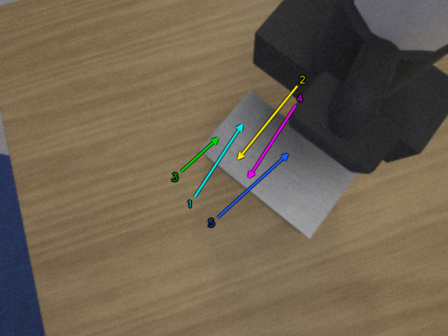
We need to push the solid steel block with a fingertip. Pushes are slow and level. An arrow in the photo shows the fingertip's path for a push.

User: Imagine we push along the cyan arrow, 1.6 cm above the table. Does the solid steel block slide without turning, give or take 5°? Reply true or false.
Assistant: false
